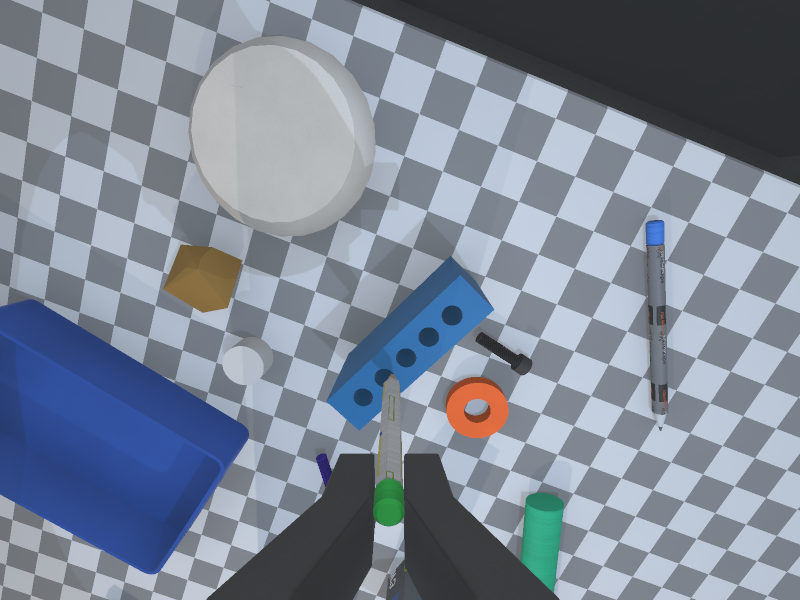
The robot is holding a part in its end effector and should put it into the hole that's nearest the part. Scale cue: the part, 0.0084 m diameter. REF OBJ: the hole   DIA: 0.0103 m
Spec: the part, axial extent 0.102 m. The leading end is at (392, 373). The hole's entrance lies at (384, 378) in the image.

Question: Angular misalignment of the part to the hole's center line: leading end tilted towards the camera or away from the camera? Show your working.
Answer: If it were straight, the part would be seen about 25° from end-on
It's seen about 21° from end-on
Its tail end leans 25 - 21 = 4° towards the camera, so its leading end points away from the camera
Answer: Away

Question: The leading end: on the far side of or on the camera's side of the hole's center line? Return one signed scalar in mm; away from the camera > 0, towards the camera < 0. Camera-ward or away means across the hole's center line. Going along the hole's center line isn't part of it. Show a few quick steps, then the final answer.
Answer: Leading end at (392, 373), hole at (384, 378)
Gap along the axis ≈ 0.2 mm
Pushed straight in, it lands at (392, 373)
Its miss has a component of 5.8 px towards the camera
Scale that way ≈ 1.79 px/mm
Offset = 5.8 / 1.79 = 3.2 mm
Answer: -3.2

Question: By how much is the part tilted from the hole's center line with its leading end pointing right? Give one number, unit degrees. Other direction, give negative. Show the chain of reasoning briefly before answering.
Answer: Leading end at (392, 373)
50 mm back along its center line: (391, 420)
If it were straight, that would be at (383, 428)
The difference has a component of 6.3 px right
At about 2.58 px/mm, that's 6.3 / 2.58 = 2.4 mm
Its tail end leans asin(2.4 / 50) = 3° that way, so its leading end points left
Answer: -3

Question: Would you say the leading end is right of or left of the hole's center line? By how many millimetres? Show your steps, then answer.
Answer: Leading end at (392, 373), hole at (384, 378)
Gap along the axis ≈ 0.2 mm
Pushed straight in, it lands at (392, 373)
Its miss has a component of 7.2 px right
Scale that way ≈ 1.95 px/mm
Offset = 7.2 / 1.95 = 3.7 mm
Answer: Right, 3.7 mm

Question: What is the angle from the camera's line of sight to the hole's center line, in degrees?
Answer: 26°

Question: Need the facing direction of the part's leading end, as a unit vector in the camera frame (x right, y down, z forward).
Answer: [-0.01, -0.18, 0.98]

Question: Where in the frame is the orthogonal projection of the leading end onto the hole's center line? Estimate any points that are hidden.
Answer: (384, 378)
